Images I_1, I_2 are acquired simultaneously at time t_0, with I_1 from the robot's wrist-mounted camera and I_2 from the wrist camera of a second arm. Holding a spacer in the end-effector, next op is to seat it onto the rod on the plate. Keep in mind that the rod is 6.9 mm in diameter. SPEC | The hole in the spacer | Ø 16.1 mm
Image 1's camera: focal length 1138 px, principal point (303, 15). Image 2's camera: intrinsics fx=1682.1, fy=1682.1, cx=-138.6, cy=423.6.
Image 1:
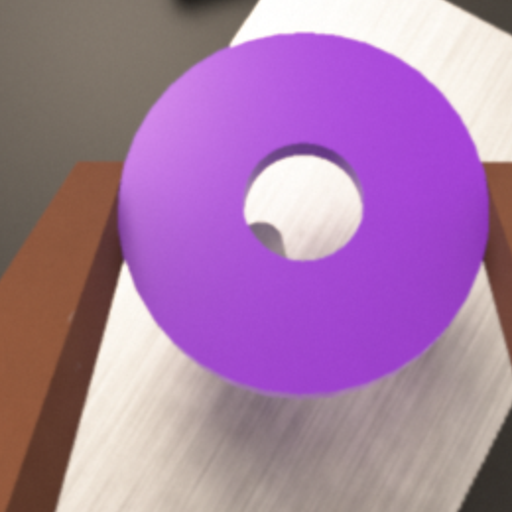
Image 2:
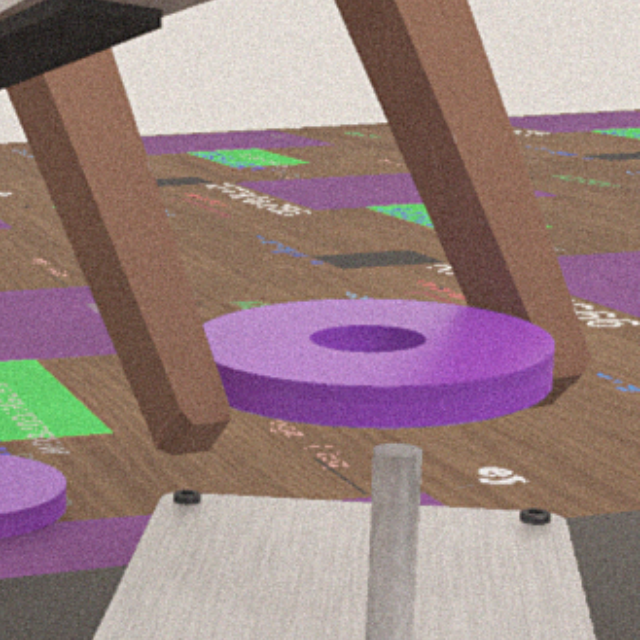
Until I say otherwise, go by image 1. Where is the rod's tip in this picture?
(260, 244)

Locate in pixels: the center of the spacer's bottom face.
(303, 211)

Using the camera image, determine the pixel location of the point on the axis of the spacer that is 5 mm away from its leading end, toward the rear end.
(303, 202)

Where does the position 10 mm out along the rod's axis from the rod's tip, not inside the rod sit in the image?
(256, 229)

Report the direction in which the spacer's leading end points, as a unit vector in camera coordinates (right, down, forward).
[0.00, 0.42, 0.91]

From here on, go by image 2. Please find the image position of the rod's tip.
(397, 449)

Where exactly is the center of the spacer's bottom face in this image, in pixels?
(366, 377)

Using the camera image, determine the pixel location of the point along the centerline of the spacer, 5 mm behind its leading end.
(367, 344)

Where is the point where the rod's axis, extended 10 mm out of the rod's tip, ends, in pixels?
(400, 383)

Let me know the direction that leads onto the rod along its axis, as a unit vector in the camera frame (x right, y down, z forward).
[0.04, 0.97, 0.26]

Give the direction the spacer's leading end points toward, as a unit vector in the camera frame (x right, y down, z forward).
[0.06, 0.96, 0.29]

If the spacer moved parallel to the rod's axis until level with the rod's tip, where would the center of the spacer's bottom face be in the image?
(363, 457)

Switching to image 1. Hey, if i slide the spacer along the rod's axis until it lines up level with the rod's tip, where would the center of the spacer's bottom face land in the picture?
(305, 230)

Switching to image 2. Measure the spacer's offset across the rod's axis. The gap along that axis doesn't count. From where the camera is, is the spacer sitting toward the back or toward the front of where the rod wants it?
front

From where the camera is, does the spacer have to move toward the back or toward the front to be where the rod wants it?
back

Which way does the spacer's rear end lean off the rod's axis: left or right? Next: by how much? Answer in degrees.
0°

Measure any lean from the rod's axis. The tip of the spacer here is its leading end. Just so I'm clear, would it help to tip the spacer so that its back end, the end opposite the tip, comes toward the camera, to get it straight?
No

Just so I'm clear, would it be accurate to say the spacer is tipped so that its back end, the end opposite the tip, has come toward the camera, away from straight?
Yes

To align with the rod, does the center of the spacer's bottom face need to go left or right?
Right

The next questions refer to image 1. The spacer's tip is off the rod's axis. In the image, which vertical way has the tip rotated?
Down
